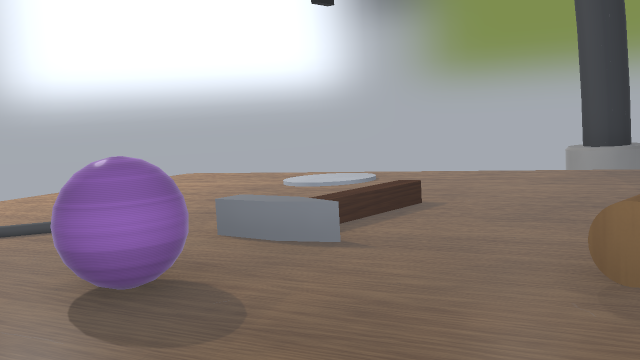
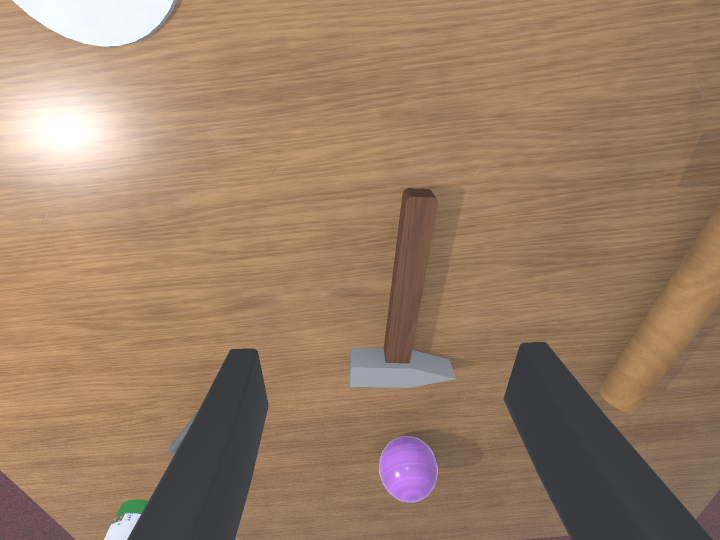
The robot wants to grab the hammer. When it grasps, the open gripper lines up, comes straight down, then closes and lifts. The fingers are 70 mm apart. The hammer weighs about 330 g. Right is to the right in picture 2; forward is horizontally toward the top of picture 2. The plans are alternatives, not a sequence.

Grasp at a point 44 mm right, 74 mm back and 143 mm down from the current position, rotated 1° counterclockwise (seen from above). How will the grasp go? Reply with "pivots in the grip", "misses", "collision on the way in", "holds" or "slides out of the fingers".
misses

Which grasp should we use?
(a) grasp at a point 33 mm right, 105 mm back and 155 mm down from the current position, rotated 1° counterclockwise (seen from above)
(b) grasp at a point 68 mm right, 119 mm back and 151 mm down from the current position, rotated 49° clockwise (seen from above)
(a)

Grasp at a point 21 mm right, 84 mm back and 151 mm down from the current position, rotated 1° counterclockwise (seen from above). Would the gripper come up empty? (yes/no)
no

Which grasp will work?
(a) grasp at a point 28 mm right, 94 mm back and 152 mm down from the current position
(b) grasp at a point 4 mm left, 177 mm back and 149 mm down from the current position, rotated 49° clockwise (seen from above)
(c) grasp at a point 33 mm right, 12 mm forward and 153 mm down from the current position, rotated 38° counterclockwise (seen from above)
(a)

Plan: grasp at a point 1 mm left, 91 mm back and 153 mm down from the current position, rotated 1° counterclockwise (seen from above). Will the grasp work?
No

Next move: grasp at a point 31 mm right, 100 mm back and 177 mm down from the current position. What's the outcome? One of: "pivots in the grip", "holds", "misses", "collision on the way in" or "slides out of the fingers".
collision on the way in

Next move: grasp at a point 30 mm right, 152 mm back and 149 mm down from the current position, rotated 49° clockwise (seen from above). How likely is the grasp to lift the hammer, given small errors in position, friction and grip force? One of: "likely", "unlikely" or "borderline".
borderline

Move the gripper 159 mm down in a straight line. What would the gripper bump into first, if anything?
The hammer

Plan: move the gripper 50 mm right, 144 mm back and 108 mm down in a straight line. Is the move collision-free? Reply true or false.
true
